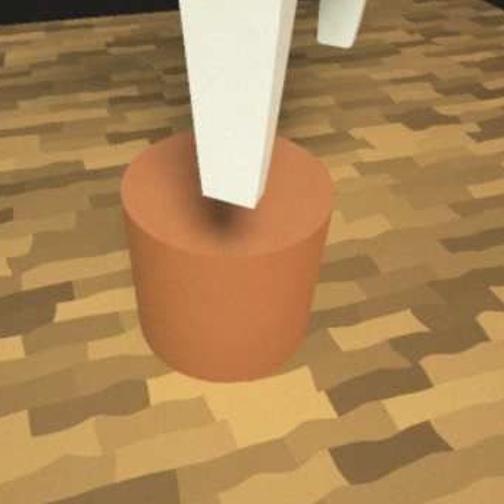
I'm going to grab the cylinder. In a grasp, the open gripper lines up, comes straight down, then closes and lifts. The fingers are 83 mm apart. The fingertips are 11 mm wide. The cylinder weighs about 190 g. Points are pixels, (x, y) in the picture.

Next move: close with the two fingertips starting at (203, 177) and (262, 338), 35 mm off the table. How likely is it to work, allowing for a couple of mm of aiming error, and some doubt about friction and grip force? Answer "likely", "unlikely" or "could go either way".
likely
